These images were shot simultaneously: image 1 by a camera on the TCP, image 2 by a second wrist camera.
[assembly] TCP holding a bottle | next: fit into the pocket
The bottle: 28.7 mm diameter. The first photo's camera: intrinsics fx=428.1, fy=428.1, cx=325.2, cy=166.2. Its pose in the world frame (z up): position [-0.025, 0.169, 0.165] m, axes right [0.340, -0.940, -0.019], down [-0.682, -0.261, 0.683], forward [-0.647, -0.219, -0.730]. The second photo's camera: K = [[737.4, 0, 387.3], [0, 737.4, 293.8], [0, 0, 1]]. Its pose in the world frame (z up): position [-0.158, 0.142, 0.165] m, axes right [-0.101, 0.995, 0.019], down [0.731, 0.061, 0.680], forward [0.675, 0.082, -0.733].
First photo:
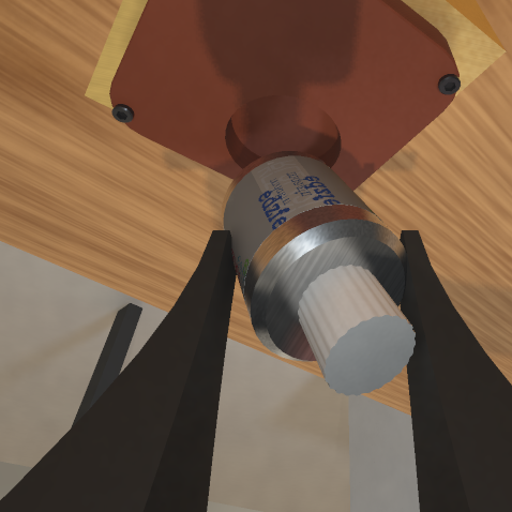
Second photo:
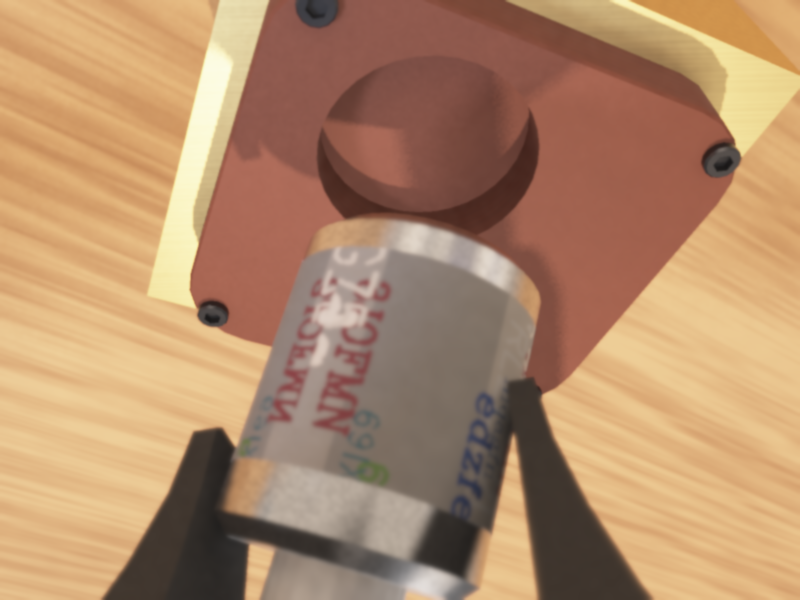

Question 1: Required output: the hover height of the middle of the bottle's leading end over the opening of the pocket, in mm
22.7
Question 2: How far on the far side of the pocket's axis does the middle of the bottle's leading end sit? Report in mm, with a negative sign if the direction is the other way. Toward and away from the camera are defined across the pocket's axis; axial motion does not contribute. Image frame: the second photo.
0.5
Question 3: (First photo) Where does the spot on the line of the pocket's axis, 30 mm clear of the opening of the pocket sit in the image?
[271, 229]
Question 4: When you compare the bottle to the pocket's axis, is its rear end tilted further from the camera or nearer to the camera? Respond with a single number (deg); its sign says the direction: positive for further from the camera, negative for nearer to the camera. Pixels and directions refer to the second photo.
23
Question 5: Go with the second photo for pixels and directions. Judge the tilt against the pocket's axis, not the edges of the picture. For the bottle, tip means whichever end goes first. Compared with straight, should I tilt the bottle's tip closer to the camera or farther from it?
Farther from the camera.
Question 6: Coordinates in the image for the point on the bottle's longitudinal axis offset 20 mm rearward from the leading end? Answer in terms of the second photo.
[381, 424]
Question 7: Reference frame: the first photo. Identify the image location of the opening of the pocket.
[283, 144]
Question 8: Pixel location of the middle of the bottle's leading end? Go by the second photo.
[425, 267]
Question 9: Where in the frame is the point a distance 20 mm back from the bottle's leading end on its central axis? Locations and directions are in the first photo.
[308, 250]
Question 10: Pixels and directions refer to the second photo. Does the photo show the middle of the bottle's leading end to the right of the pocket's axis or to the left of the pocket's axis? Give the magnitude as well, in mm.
1.7 mm left
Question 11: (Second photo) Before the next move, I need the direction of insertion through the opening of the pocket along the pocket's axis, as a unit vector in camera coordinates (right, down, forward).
[-0.02, -0.68, 0.73]
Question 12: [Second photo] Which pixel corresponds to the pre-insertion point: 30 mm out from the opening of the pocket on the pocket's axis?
[443, 305]
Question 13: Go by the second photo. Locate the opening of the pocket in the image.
[427, 161]
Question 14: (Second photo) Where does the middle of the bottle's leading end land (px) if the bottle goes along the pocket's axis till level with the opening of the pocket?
[416, 165]
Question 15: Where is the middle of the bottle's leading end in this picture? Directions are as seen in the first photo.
[281, 204]
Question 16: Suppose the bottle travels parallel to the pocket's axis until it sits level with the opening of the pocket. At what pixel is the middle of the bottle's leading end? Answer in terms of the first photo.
[289, 143]
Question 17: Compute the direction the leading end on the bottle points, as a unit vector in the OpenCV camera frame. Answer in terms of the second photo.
[0.27, -0.89, 0.37]
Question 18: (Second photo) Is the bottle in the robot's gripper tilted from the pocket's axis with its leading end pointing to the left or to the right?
Right
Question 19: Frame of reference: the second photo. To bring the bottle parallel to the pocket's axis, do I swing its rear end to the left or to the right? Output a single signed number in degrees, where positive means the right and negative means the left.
19
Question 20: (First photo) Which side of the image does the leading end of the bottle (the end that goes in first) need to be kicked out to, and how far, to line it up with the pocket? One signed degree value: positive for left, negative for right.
-18°
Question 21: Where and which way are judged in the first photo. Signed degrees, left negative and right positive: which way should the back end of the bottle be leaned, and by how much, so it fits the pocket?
-18°
